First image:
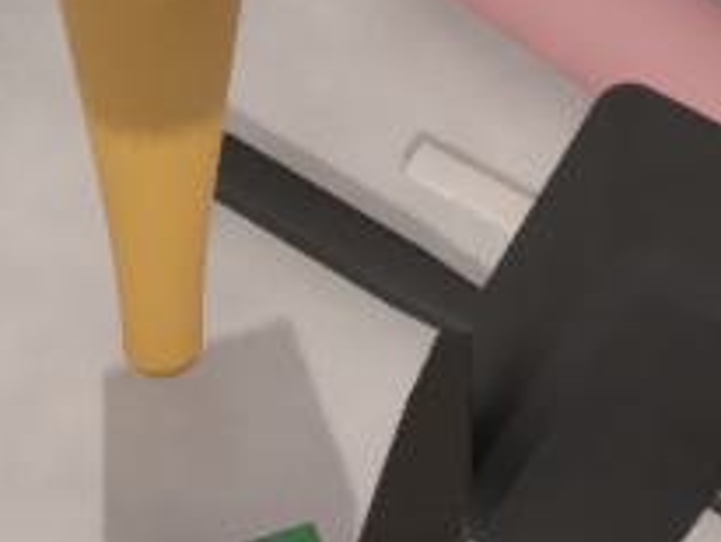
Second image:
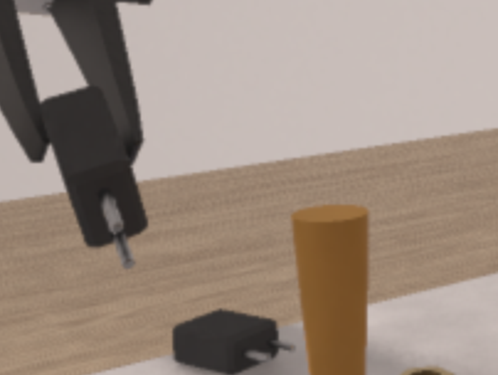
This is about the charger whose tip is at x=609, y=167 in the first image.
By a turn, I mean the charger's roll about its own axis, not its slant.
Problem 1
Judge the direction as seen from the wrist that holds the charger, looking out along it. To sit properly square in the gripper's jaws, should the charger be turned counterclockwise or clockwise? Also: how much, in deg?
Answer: Counterclockwise, 28°
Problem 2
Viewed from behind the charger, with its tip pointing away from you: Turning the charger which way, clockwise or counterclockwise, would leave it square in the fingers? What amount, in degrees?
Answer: Counterclockwise, 28°
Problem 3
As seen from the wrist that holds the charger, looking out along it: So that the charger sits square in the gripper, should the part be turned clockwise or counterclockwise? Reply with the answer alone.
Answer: Counterclockwise
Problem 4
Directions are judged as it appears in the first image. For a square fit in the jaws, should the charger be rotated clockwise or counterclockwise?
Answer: Counterclockwise
